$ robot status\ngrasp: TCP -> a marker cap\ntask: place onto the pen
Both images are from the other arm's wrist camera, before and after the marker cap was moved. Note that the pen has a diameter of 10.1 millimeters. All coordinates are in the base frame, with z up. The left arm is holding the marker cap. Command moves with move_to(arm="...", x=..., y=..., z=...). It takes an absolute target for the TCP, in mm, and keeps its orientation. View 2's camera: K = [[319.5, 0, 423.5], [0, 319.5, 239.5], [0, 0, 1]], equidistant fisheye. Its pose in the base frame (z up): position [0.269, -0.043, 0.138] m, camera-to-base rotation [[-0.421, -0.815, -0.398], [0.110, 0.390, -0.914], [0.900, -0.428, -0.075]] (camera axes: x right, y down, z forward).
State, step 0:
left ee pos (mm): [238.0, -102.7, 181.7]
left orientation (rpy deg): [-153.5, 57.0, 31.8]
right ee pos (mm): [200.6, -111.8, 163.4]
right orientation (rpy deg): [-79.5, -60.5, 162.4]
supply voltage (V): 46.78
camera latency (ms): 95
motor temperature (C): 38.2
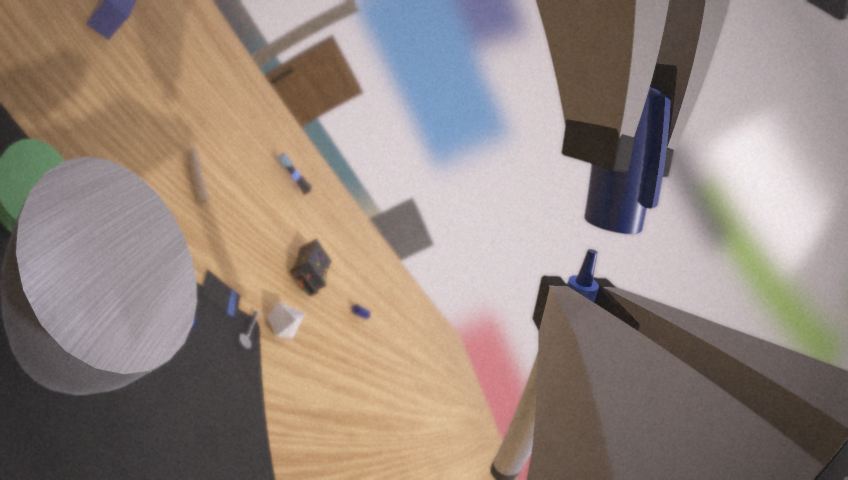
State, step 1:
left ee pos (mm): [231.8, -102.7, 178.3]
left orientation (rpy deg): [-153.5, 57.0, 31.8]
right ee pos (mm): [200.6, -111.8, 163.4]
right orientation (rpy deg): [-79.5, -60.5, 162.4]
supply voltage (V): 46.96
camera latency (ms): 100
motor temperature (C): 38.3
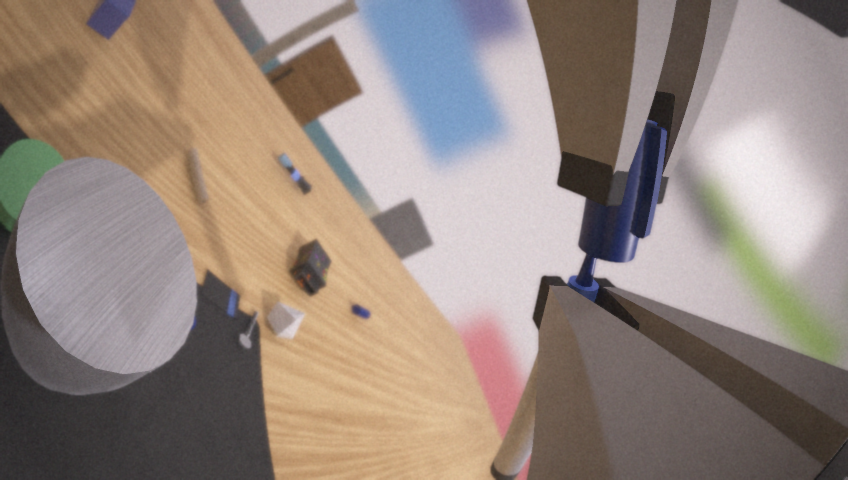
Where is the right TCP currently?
[200.6, -111.8, 163.4]

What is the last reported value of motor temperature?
38.3 C
